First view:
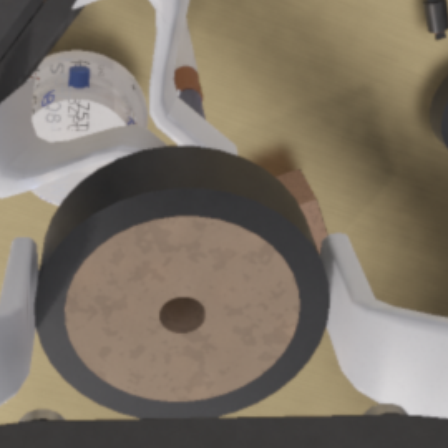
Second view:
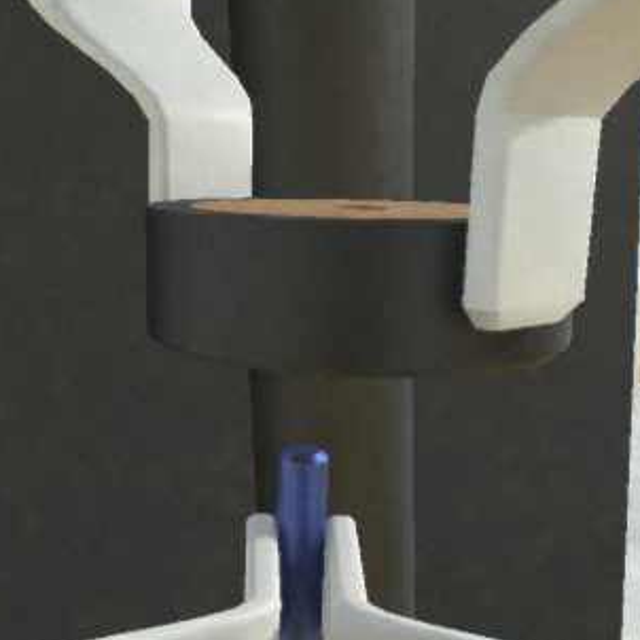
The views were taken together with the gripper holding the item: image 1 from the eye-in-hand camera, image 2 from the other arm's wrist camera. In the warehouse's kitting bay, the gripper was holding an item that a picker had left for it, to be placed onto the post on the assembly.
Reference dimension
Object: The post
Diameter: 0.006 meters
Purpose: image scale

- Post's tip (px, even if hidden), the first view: [208, 210]
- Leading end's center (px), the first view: [177, 262]
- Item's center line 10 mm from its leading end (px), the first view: [180, 299]
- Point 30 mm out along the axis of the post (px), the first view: [227, 315]
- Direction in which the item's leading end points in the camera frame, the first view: [-0.03, -0.47, 0.88]
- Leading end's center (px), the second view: [353, 334]
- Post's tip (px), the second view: [303, 449]
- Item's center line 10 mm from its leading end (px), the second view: [357, 244]
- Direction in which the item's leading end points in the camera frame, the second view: [-0.02, 0.97, 0.25]
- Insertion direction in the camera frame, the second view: [-0.02, 0.97, 0.25]
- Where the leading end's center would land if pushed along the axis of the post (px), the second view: [348, 462]
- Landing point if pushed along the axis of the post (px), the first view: [172, 215]
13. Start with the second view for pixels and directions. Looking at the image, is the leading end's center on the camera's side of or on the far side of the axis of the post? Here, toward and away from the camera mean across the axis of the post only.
Camera's side
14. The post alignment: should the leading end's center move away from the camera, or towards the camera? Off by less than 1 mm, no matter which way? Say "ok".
Away
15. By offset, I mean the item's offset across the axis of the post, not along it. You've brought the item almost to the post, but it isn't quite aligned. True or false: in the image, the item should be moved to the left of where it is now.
True
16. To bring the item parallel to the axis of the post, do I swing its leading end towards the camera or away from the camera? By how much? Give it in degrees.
0°
